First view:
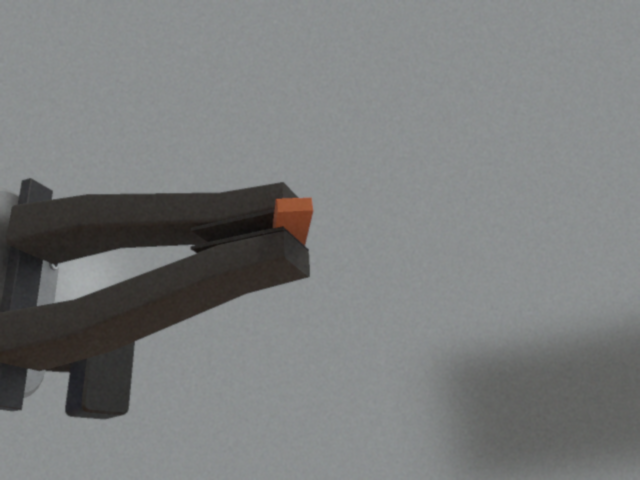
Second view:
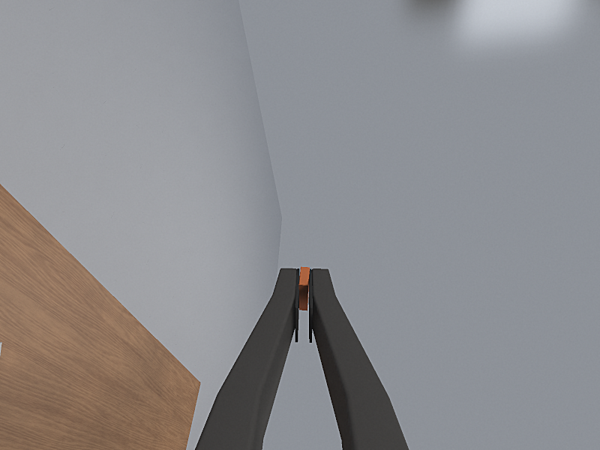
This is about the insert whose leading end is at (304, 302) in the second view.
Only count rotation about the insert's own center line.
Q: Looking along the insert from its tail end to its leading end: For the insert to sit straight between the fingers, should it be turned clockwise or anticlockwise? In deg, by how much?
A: anticlockwise, 4 deg
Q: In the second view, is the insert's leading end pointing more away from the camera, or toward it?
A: away
